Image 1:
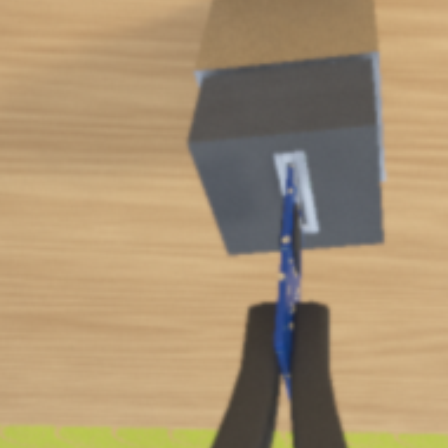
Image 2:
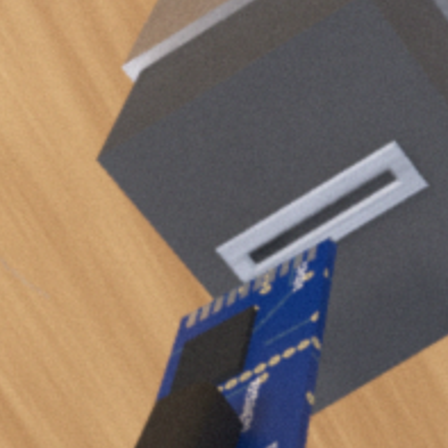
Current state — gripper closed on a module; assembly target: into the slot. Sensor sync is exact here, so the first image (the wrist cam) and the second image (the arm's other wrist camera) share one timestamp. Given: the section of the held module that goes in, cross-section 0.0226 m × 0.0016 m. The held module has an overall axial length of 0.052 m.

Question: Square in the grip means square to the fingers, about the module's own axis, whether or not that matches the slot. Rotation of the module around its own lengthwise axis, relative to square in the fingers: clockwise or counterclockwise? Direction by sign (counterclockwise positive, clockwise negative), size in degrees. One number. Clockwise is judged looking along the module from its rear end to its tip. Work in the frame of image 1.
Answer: 3
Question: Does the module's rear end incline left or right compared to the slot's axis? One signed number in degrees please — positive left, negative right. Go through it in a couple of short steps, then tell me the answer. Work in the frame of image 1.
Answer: Tip at [295, 200]
50 mm back along its center line: [286, 367]
If it were straight, that would be at [286, 367]
The difference has a component of 0.0 px right
At about 4.89 px/mm, that's 0.0 / 4.89 = 0.0 mm
Its rear end leans asin(0.0 / 50) = 0° that way
So: 0
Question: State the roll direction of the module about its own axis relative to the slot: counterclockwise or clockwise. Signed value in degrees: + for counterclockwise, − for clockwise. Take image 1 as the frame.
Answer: -3
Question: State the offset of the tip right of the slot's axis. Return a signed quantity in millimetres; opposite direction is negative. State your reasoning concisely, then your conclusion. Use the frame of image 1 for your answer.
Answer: Tip at [295, 200], slot at [297, 196]
Gap along the axis ≈ 10.3 mm
Pushed straight in, it lands at [296, 174]
Its miss has a component of 1.6 px left
Scale that way ≈ 3.67 px/mm
Offset = 1.6 / 3.67 = 0.4 mm
So: -0.4
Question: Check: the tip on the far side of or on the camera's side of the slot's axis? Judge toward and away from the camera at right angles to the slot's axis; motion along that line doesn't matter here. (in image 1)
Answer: Camera's side
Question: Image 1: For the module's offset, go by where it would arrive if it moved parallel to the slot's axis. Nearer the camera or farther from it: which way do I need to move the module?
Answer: Farther from it.
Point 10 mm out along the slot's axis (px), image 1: [295, 222]
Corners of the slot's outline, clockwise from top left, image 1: [286, 164], [294, 163], [306, 225], [299, 226]
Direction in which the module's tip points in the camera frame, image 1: [0.00, -0.79, 0.61]
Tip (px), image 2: [259, 280]
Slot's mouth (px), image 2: [321, 219]
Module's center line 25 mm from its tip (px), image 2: [233, 391]
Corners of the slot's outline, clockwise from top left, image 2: [246, 256], [388, 170], [396, 182], [255, 267]
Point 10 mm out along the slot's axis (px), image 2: [315, 255]
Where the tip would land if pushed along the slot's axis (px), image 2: [268, 242]
